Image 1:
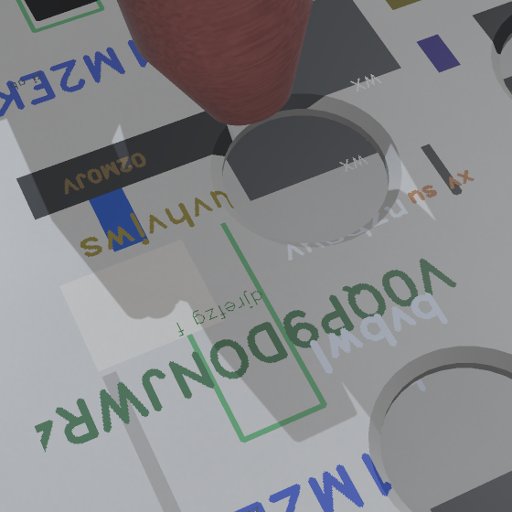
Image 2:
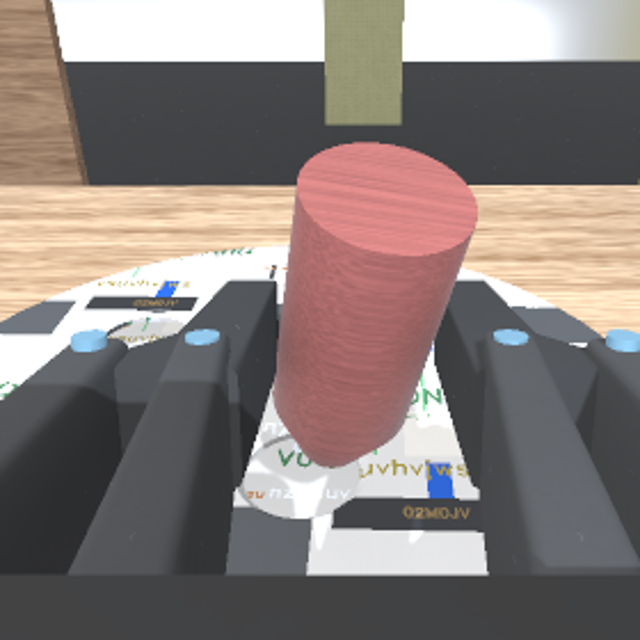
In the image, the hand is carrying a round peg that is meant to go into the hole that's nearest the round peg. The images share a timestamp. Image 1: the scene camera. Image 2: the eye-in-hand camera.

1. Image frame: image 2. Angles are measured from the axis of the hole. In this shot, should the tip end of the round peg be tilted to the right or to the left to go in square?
It should be tilted to the right.

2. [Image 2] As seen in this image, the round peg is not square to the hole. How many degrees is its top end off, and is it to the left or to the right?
8 degrees, to the right

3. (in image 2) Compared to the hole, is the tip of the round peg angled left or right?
Left.

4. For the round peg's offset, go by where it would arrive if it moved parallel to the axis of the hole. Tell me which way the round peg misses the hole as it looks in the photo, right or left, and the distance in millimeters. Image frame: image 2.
Right, 7 millimeters

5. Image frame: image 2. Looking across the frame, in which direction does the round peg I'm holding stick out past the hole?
To the right.

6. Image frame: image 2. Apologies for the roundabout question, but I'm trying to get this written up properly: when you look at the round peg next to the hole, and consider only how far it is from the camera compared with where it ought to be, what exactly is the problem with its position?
It's too close to the camera

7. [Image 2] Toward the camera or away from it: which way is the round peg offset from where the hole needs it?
Toward

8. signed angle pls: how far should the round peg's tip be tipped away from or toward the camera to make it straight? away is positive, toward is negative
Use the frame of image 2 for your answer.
-16°

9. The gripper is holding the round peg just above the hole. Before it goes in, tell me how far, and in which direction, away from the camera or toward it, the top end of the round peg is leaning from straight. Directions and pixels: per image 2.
16 degrees, toward the camera
